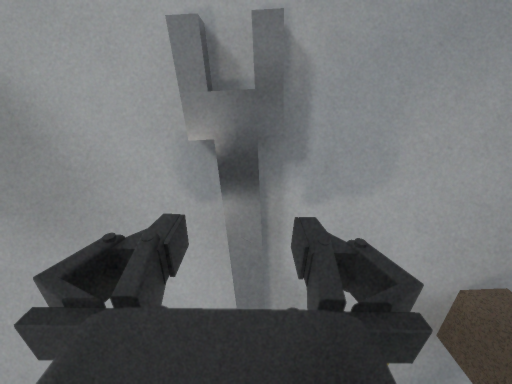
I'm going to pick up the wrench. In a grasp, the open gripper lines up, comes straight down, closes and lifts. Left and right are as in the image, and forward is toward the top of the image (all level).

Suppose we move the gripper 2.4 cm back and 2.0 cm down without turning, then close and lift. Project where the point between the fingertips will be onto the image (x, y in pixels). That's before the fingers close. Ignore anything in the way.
(243, 243)

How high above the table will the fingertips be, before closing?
0.8 cm

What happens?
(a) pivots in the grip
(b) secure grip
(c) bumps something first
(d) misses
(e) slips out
b

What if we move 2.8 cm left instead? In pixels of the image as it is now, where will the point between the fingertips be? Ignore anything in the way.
(186, 231)

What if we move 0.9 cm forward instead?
(239, 216)

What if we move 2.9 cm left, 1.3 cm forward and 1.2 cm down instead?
(188, 198)
